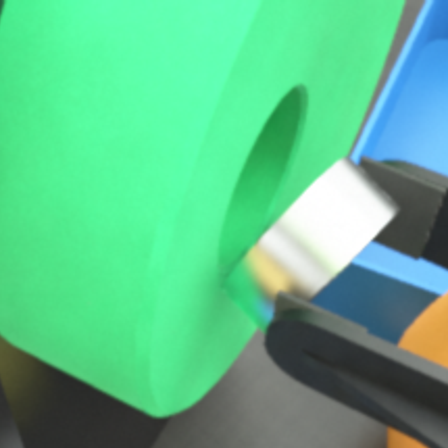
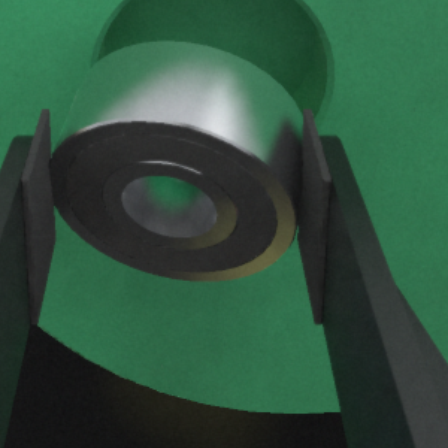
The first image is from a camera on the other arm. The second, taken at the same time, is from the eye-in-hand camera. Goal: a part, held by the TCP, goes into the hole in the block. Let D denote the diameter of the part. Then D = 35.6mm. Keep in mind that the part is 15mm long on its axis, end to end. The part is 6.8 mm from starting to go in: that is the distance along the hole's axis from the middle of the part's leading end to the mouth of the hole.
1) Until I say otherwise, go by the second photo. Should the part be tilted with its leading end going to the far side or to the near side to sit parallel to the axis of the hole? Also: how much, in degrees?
far side, 18°
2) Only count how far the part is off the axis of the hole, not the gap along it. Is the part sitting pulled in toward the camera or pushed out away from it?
Pushed out away from the camera, 4.4 mm.
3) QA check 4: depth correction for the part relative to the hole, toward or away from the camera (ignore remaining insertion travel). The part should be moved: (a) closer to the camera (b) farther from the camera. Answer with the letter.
a
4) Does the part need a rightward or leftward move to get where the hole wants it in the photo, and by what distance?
Rightward, 3.8 mm
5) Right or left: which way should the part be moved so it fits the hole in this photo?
right
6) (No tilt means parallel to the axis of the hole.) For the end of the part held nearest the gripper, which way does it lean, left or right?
left
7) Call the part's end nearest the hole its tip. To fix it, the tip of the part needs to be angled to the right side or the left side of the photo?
It needs to be angled to the left side.
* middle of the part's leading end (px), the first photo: (282, 224)
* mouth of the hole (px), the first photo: (263, 182)
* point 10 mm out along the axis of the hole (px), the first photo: (308, 202)
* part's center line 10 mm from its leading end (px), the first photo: (317, 259)
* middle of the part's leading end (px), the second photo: (189, 127)
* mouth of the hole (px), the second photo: (212, 80)
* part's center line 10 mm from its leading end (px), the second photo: (175, 180)
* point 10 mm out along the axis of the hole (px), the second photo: (214, 111)
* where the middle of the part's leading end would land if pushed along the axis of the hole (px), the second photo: (189, 105)
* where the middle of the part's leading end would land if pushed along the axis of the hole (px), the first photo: (253, 210)
